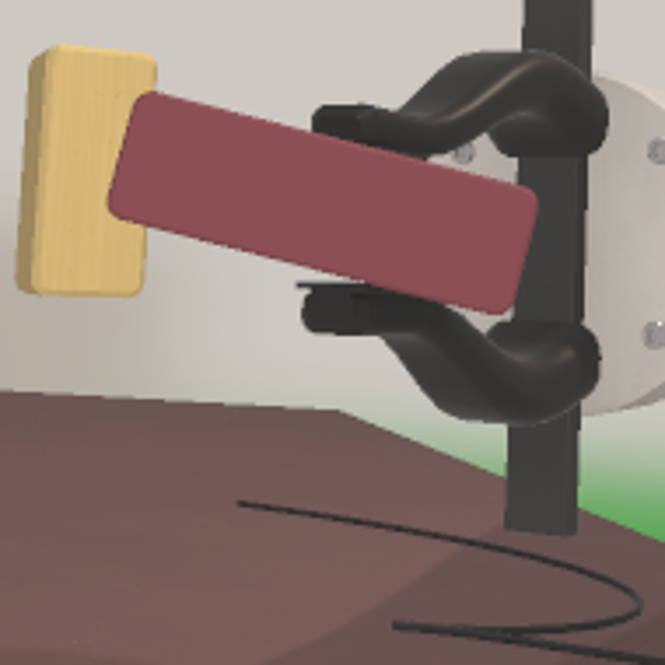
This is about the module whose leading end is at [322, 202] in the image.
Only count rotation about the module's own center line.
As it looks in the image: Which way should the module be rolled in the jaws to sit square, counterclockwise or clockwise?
counterclockwise

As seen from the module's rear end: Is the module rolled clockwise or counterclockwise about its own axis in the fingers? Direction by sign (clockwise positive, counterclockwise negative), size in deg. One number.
-12

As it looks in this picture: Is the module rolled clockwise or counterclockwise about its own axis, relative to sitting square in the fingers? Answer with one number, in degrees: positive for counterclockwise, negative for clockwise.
-12

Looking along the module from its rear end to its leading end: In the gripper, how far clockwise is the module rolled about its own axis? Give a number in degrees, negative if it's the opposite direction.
-12
